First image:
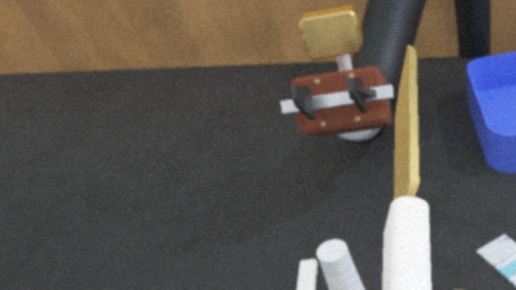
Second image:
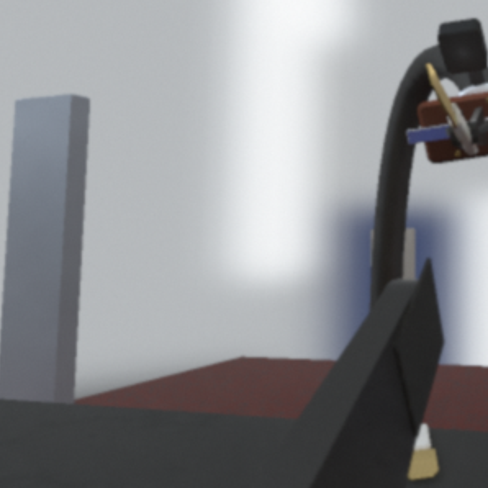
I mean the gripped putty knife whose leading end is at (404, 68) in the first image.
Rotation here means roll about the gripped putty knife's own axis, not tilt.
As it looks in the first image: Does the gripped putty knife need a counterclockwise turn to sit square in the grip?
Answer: yes
